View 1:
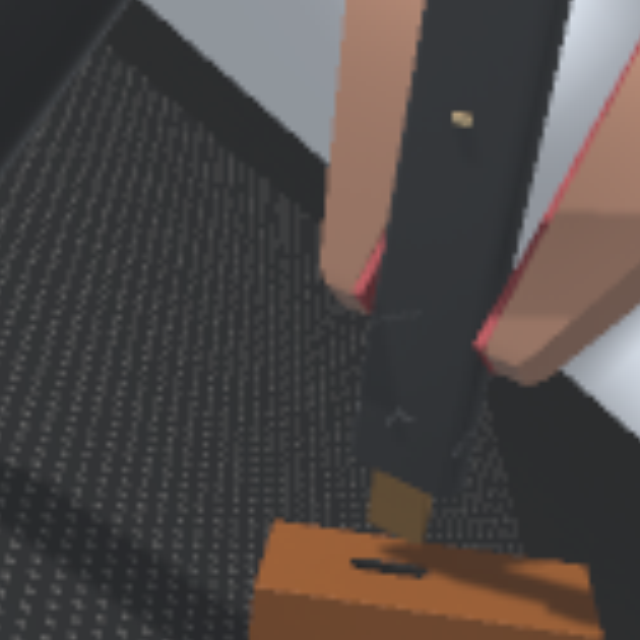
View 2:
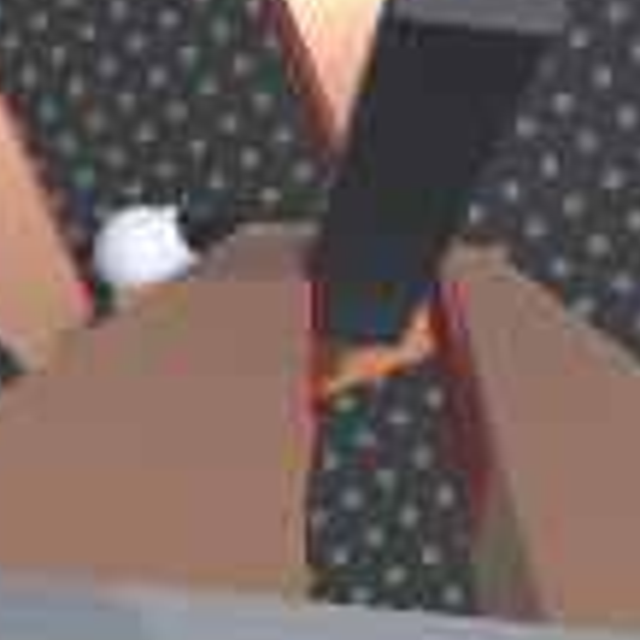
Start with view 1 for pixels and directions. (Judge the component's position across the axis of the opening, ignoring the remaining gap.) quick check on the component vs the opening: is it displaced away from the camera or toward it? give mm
away from the camera, 2.4 mm
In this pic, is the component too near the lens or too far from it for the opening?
Too far
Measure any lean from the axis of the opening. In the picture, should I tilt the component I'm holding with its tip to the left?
No
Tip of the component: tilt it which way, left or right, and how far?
2° to the right
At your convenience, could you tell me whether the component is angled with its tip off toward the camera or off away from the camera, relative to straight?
Away
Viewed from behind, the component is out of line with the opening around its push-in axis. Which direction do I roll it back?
Counterclockwise
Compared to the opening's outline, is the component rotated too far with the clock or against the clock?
with
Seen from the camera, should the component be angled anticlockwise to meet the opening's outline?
Yes
